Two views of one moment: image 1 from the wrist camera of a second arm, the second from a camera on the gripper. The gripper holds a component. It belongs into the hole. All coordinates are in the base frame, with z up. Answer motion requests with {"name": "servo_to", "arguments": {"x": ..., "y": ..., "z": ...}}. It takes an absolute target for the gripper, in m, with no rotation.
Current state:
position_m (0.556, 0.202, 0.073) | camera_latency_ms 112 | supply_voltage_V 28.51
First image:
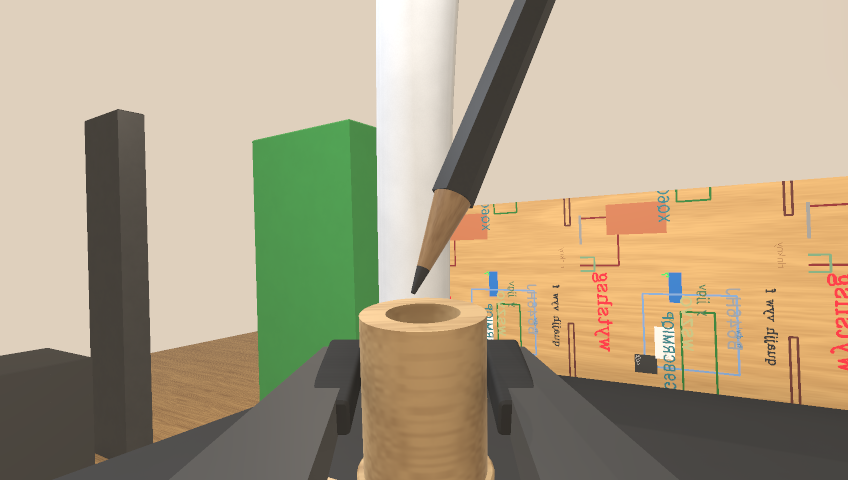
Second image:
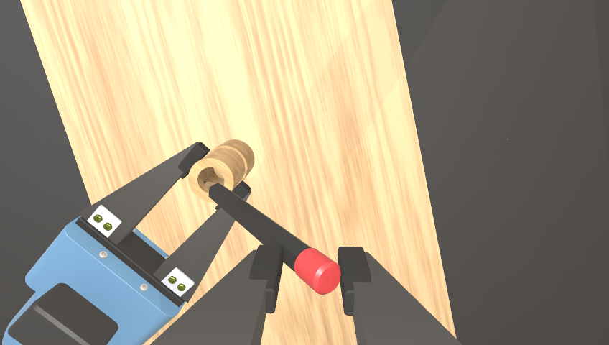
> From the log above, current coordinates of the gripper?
(0.556, 0.202, 0.073)

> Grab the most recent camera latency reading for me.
112 ms

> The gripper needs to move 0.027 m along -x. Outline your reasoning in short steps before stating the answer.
Now at (0.556, 0.202, 0.073)
Move by (-0.027, 0.000, 0.000)
x: 0.556 - 0.027 = 0.529
y: 0.202 + 0.000 = 0.202
z: 0.073 + 0.000 = 0.073
Final answer: {"name": "servo_to", "arguments": {"x": 0.529, "y": 0.202, "z": 0.073}}
